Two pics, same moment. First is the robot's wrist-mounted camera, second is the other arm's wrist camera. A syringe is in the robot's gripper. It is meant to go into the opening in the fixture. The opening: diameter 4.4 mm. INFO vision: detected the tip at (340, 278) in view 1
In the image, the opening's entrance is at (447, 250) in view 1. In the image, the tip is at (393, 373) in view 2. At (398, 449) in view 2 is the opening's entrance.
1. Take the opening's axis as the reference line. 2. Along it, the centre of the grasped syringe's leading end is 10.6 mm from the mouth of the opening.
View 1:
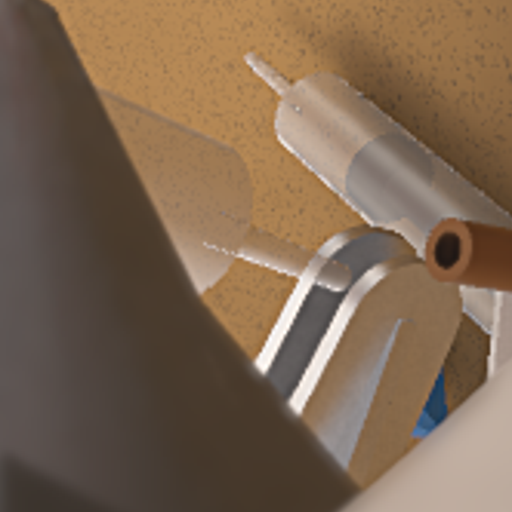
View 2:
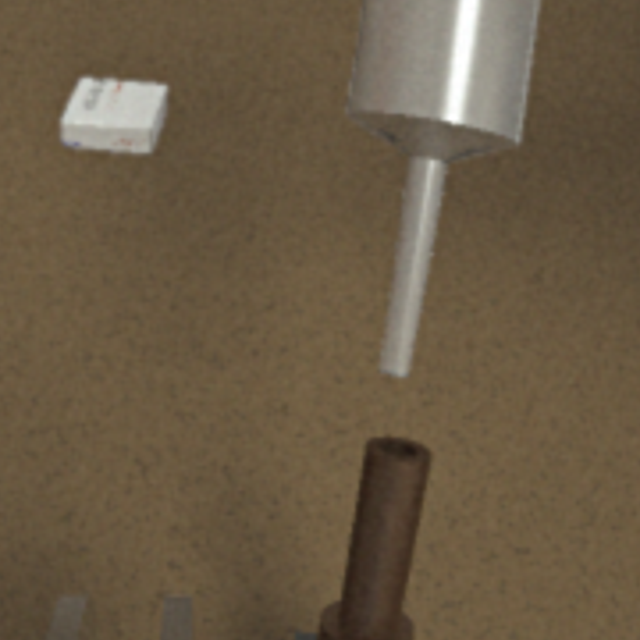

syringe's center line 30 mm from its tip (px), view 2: (440, 74)

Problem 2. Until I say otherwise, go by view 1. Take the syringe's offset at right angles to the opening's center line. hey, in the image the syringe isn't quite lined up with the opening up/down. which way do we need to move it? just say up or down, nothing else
up

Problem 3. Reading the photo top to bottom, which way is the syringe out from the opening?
Toward the bottom
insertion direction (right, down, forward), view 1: [0.85, 0.25, 0.47]
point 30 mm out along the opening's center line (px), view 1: (242, 213)
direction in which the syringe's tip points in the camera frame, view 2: [-0.14, 0.95, 0.27]
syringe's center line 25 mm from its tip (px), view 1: (184, 217)

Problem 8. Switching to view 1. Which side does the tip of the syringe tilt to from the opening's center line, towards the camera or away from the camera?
away

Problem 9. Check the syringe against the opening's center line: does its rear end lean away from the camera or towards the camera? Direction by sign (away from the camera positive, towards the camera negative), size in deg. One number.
-7
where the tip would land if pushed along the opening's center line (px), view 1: (408, 288)

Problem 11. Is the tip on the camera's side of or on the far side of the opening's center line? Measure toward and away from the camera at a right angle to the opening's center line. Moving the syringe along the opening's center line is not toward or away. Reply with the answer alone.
far side

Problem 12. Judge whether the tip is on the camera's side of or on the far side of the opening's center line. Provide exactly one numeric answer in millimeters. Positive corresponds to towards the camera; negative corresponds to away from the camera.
-5.3
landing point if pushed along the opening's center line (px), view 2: (377, 471)
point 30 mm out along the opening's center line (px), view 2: (440, 175)

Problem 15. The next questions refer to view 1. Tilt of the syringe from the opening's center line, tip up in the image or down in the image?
down

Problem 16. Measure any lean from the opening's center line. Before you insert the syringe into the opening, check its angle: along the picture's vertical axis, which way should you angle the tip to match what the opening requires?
Up

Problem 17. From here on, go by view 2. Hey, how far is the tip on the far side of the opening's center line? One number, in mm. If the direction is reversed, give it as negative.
-7.1

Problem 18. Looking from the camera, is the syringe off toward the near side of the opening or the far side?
Near side
